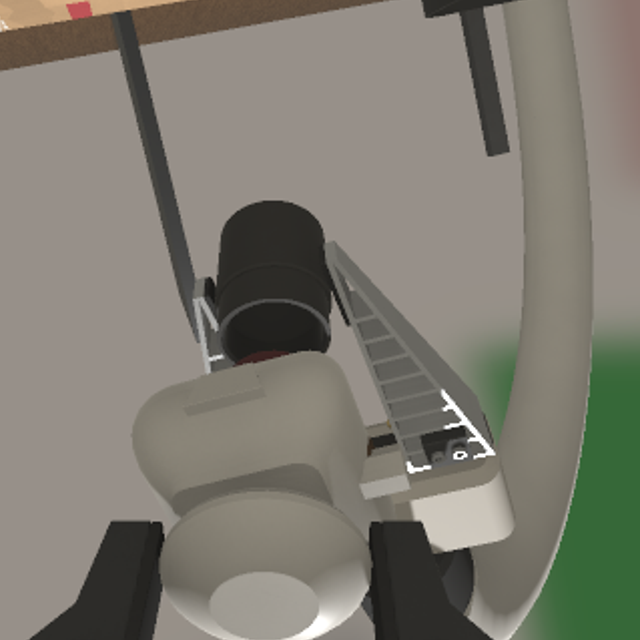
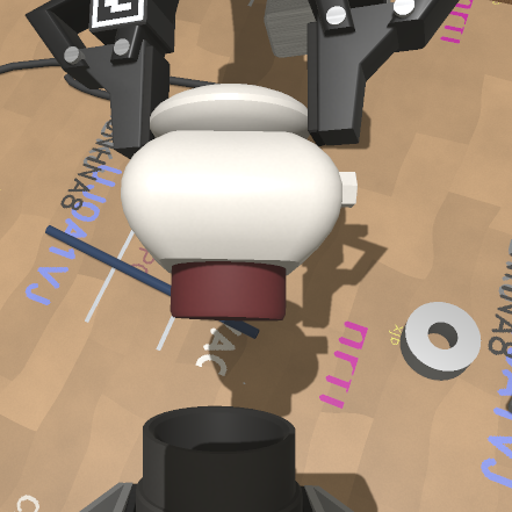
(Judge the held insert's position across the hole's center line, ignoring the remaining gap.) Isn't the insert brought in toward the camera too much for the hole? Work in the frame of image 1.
Yes

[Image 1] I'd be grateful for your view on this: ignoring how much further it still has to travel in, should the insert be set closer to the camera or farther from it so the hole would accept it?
farther

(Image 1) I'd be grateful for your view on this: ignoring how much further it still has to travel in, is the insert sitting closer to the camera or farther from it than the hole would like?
closer

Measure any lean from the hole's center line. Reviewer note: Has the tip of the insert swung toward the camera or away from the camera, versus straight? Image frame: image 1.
The tip has swung 10° away from the camera.

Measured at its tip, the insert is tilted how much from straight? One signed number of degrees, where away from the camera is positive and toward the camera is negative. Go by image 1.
+10°

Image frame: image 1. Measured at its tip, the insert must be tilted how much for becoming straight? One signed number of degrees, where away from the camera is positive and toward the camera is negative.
-10°

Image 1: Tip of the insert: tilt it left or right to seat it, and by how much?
Left by 2°

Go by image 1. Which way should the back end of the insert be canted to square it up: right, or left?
It should be canted right.
